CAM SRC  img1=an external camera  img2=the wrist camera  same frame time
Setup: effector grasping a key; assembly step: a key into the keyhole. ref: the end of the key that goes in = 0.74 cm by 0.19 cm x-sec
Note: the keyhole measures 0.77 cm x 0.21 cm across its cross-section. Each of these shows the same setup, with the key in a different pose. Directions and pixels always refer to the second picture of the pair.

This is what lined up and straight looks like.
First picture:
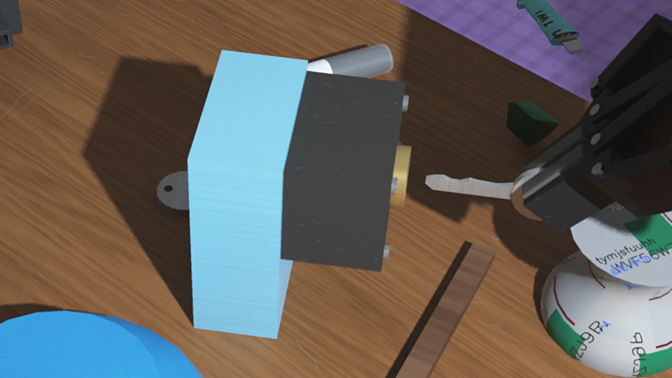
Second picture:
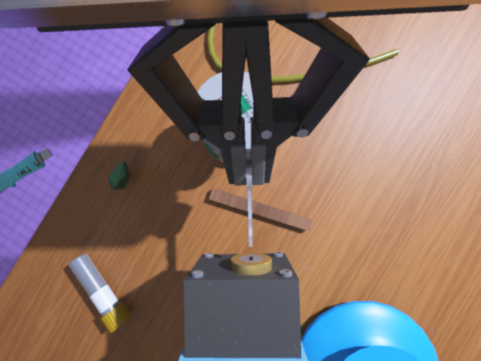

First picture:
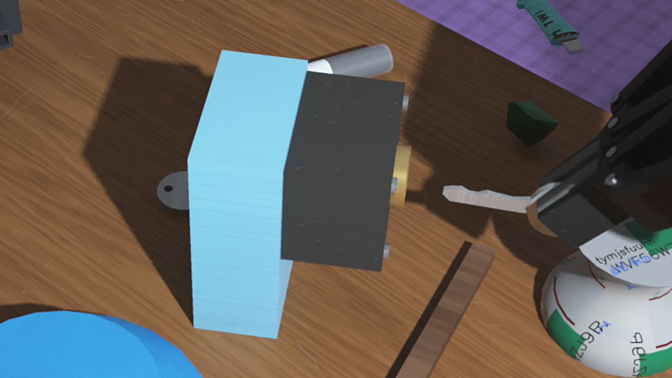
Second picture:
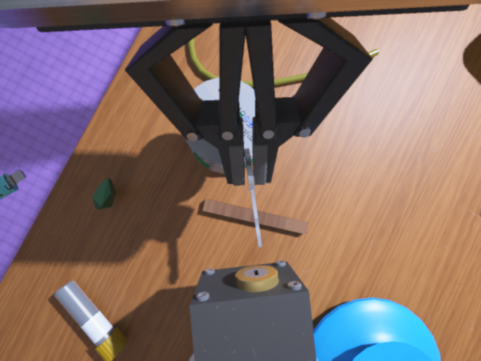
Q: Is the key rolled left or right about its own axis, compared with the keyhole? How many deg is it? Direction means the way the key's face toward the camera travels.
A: Left, 3°

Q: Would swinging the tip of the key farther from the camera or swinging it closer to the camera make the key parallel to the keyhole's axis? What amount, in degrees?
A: Farther, 5°

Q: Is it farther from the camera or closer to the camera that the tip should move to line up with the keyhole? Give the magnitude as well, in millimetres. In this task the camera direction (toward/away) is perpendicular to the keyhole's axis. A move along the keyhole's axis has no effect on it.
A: Closer, 1.0 mm

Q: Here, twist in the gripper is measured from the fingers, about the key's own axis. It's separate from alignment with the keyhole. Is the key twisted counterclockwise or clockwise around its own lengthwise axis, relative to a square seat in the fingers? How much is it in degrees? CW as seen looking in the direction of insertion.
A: 0°

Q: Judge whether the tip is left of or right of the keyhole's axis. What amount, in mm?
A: Right, 3.6 mm

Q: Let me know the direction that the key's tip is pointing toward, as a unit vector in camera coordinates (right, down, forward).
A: [0.13, 0.98, -0.12]

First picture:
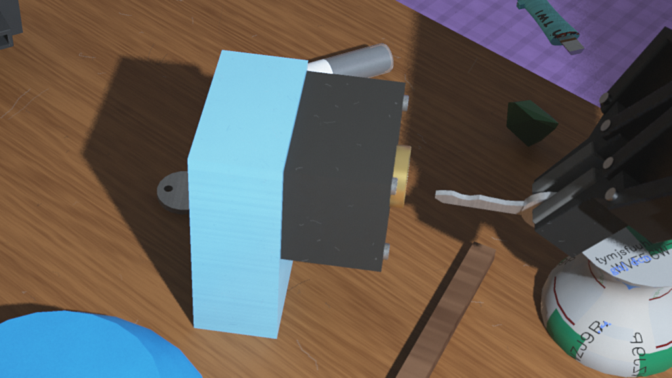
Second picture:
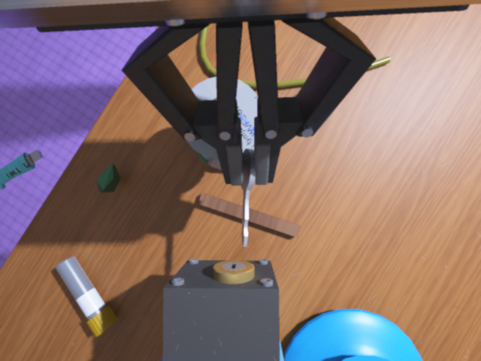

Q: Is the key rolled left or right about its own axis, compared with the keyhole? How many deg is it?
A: Right, 16°

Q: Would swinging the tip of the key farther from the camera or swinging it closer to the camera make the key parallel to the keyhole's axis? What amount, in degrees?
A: 0°

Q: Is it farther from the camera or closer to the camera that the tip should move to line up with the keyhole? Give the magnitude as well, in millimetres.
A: Closer, 0.6 mm

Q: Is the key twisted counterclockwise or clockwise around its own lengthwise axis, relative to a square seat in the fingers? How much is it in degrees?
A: Counterclockwise, 16°

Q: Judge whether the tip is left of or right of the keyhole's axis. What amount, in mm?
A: Right, 6.2 mm

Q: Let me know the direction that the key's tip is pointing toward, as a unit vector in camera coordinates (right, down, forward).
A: [-0.04, 1.00, -0.04]

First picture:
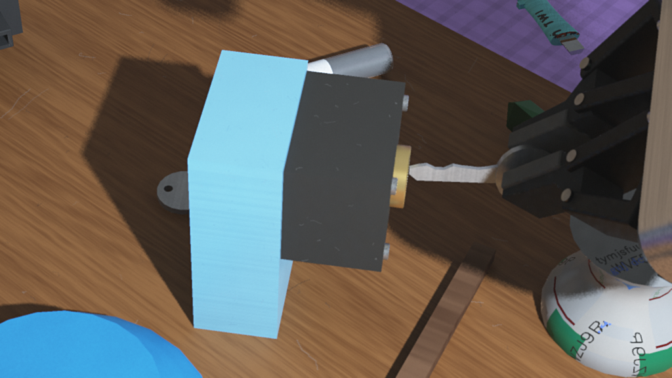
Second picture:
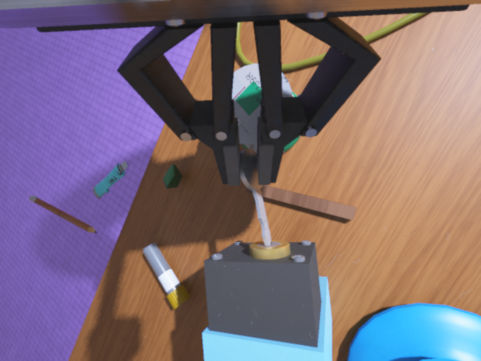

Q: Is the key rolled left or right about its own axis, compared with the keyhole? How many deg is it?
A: Left, 11°

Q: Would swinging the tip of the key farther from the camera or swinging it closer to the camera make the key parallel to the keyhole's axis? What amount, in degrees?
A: Farther, 1°

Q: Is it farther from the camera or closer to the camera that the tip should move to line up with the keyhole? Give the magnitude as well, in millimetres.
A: Farther, 4.1 mm

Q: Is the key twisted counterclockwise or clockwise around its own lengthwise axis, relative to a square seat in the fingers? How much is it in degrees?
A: Clockwise, 31°

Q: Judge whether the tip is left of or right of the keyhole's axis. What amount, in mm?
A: Left, 0.7 mm

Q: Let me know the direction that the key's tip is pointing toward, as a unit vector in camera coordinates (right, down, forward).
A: [0.20, 0.97, -0.09]

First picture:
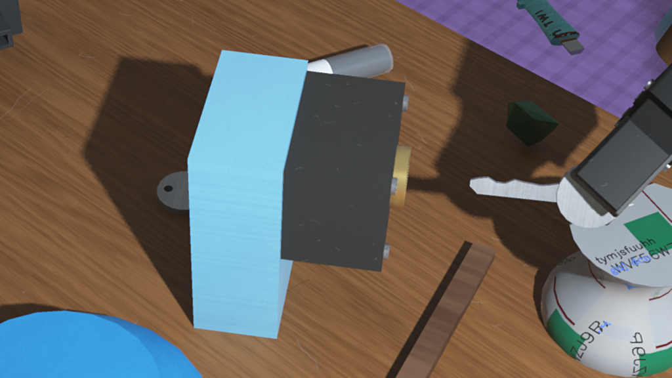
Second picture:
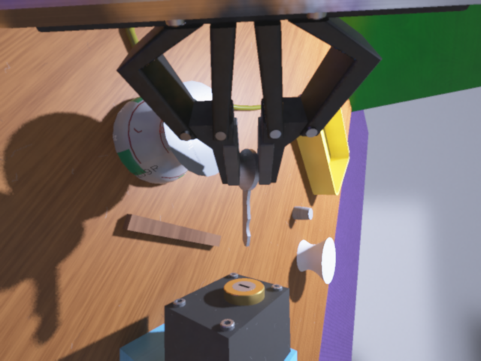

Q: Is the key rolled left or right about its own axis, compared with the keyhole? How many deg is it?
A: Left, 25°

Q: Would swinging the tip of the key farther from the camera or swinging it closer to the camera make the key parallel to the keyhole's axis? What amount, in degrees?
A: Closer, 1°

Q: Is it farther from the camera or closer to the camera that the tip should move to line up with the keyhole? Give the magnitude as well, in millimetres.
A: Farther, 0.6 mm

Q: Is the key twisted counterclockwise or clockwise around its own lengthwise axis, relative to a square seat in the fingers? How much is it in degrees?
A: Counterclockwise, 30°

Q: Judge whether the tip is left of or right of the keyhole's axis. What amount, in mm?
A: Right, 2.0 mm

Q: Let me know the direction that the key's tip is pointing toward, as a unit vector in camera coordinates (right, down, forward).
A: [0.00, 1.00, -0.02]

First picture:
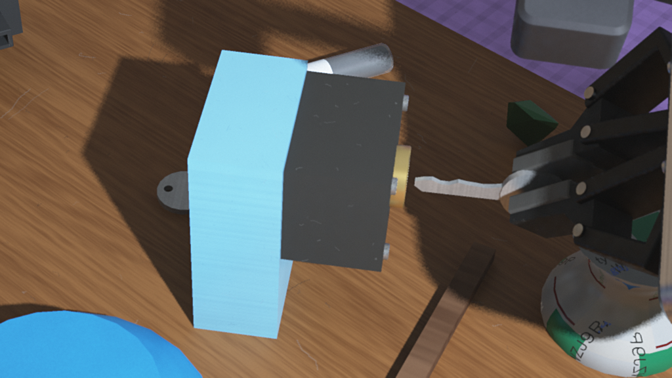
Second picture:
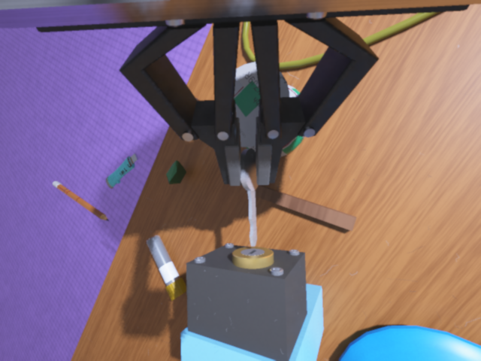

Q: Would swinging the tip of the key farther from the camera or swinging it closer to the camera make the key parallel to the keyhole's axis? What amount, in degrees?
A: Closer, 1°

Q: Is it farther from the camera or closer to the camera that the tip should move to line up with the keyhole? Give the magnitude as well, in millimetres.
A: Closer, 2.2 mm

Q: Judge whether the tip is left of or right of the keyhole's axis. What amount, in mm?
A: Right, 0.5 mm

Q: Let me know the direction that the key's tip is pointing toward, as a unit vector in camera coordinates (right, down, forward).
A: [0.04, 1.00, -0.01]
